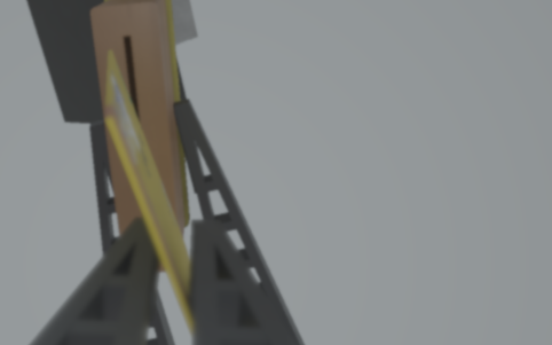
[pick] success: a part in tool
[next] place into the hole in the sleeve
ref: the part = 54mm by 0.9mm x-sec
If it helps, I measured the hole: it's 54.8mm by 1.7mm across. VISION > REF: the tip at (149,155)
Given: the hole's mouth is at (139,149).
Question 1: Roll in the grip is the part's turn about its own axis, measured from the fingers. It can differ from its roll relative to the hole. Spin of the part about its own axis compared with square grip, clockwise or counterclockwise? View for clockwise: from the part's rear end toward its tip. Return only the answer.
counterclockwise

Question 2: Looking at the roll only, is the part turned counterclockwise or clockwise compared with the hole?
counterclockwise

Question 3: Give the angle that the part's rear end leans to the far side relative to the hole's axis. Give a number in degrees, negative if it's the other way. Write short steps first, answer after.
Tip at (149,155)
50 mm back along its center line: (163,219)
If it were straight, that would be at (130,227)
The difference has a component of 16.4 px to the near side
At about 5.05 px/mm, that's 16.4 / 5.05 = 3.2 mm
Its rear end leans asin(3.2 / 50) = 4° that way, so its tip points to the far side
So: -4

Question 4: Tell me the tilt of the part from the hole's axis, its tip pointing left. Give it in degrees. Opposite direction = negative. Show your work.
Tip at (149,155)
50 mm back along its center line: (163,219)
If it were straight, that would be at (130,227)
The difference has a component of 29.2 px right
At about 5.4 px/mm, that's 29.2 / 5.4 = 5.4 mm
Its rear end leans asin(5.4 / 50) = 6° that way, so its tip points left
So: 6

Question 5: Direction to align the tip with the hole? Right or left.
left

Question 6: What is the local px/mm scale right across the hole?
4.0

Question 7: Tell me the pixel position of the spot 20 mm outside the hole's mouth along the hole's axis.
(131,171)

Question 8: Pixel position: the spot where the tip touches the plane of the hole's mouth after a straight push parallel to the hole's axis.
(150,153)
